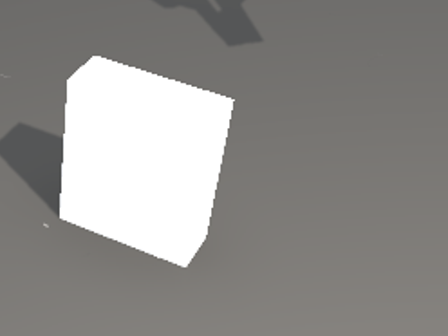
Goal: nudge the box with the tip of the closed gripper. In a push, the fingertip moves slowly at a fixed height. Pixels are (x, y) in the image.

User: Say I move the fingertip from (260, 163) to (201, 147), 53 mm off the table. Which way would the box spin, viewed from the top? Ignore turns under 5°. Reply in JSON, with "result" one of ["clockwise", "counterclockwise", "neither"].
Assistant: {"result": "neither"}
